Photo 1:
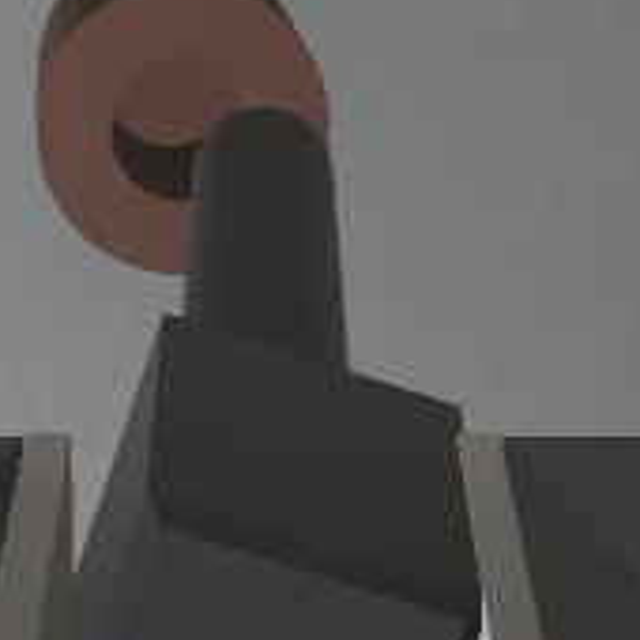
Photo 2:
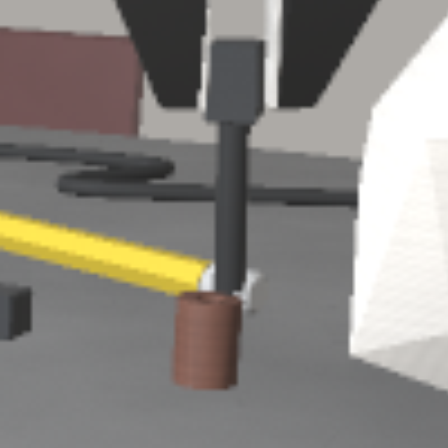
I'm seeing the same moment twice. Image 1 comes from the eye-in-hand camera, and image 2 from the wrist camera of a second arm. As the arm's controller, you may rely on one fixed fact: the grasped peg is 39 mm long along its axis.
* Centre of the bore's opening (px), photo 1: (183, 128)
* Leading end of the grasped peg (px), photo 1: (263, 175)
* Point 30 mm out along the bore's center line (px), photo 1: (241, 335)
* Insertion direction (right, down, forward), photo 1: [-0.08, -0.02, 1.00]
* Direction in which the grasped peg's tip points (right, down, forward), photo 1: [0.00, -0.13, 0.99]
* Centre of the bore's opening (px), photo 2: (210, 297)
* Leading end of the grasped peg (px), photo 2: (229, 289)
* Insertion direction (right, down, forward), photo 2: [-0.12, 0.95, 0.28]
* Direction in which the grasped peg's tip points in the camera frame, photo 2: [-0.08, 0.91, 0.40]
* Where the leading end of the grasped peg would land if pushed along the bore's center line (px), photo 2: (228, 300)
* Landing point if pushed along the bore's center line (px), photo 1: (259, 166)
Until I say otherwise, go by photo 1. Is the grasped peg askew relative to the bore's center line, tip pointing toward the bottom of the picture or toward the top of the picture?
Up
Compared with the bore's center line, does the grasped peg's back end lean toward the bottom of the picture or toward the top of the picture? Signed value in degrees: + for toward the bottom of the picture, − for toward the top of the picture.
+6
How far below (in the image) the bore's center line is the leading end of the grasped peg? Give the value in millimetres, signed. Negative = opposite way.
+1.4
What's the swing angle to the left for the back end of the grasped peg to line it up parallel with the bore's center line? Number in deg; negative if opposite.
-4
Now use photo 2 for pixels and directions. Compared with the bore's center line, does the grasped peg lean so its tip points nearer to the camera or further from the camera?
Further
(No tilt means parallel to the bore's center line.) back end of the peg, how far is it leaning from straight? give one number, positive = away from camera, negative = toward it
-7°
